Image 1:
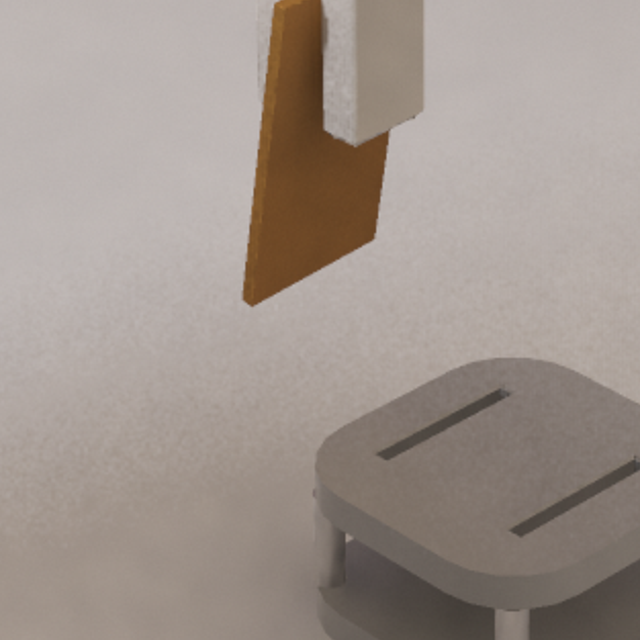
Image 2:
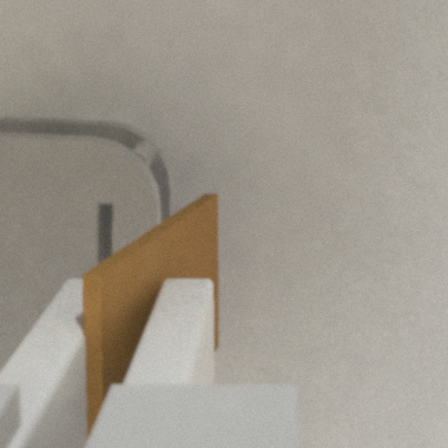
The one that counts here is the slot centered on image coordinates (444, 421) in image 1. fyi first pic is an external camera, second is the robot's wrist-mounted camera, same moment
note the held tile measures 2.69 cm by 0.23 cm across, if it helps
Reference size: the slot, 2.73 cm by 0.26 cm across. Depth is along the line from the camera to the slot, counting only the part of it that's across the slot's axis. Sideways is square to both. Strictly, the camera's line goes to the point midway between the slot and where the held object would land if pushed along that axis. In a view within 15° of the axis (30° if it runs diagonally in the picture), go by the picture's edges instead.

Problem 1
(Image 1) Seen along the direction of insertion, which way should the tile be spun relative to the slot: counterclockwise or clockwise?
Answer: It should be spun clockwise.

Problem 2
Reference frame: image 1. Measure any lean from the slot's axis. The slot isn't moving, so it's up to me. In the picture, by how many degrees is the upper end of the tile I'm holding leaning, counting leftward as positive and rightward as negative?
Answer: -7°

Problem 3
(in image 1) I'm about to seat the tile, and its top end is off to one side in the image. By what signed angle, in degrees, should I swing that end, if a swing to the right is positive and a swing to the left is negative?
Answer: -7°

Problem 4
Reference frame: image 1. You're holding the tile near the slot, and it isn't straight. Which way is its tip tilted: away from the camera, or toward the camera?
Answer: away

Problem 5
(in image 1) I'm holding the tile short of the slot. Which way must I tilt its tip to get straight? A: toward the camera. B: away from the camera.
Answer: A

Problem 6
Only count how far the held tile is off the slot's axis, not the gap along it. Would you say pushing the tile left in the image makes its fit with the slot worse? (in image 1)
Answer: Yes

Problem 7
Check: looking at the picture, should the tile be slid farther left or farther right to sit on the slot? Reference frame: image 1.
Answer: Farther right

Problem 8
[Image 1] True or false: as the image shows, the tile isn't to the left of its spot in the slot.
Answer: False

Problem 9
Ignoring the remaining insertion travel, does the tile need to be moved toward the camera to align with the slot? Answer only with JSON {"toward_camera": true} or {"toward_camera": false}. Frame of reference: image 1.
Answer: {"toward_camera": true}

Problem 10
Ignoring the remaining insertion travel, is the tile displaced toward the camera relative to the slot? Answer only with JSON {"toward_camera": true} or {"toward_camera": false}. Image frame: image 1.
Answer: {"toward_camera": false}
